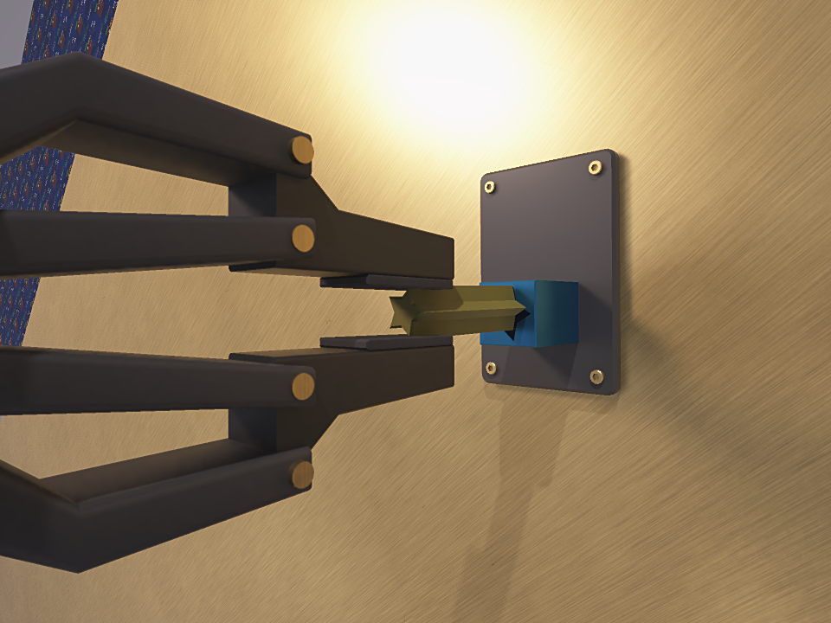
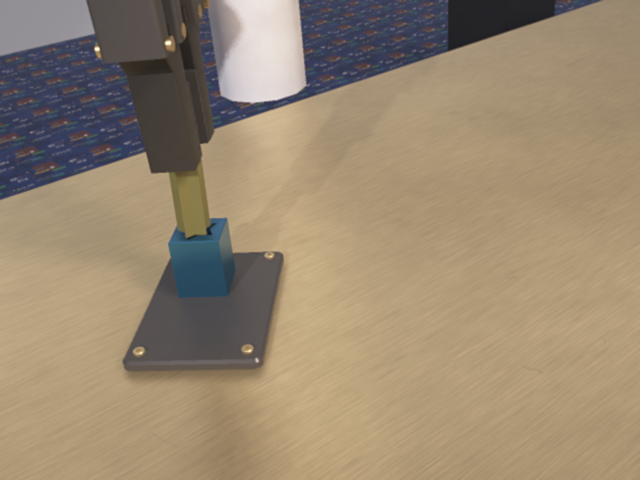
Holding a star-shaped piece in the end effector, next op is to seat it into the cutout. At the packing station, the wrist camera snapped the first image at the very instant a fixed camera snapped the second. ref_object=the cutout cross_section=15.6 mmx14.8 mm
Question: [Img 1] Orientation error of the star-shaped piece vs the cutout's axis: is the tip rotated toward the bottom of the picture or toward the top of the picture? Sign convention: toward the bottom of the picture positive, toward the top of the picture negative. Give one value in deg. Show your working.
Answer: Tip at [507, 307]
30 mm back along its center line: [435, 311]
If it were straight, that would be at [437, 308]
The difference has a component of 2.3 px toward the bottom of the picture
At about 4.09 px/mm, that's 2.3 / 4.09 = 0.6 mm
Its tail end leans asin(0.6 / 30) = 1° that way, so its tip points toward the top of the picture
Answer: -1
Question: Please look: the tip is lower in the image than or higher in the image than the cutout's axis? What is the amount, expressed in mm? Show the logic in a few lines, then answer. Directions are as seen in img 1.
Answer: Tip at [507, 307], cutout at [505, 313]
Gap along the axis ≈ 0.3 mm
Pushed straight in, it lands at [508, 307]
Its miss has a component of 5.9 px toward the top of the picture
Scale that way ≈ 3.53 px/mm
Offset = 5.9 / 3.53 = 1.7 mm
Answer: Higher, 1.7 mm
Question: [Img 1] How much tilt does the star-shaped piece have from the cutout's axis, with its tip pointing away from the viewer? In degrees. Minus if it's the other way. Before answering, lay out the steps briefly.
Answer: If it were straight, the star-shaped piece would be seen about 34° from end-on
It's seen about 35° from end-on
Its tail end leans 35 - 34 = 1° away from the viewer, so its tip points toward the viewer
Answer: -1
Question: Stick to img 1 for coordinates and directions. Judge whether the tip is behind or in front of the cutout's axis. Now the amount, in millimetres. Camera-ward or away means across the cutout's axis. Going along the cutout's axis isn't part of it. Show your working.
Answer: Img 1: tip at [507, 307], cutout at [505, 313]
Img 2: tip at [195, 231], cutout at [198, 229]
Let g be the gap along the axis, d the offset away from img 1's camera, and s the offset downward in img 1
s ≈ -1.7 mm
In img 1 it looks -0.5 mm out along the axis: 0.56 g + 0.83 d + 0.01 s = -0.5
In img 2 it looks -0.4 mm out along the axis: 0.89 g - 0.12 d + 0.44 s = -0.4
Solving: g = 0.3 mm, d = -0.8 mm
Answer: In front, 0.8 mm
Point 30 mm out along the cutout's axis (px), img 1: [436, 315]
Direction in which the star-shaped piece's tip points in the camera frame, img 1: [0.70, -0.03, 0.72]
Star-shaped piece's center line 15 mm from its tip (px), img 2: [189, 195]
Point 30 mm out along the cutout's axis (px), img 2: [185, 156]
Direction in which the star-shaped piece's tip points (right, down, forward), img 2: [0.06, 0.89, 0.46]
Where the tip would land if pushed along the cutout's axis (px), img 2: [195, 231]
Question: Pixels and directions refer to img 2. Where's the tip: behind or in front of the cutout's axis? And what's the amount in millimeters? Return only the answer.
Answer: In front, 1.4 mm
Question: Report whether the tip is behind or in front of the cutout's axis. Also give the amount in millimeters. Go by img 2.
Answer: In front, 1.4 mm
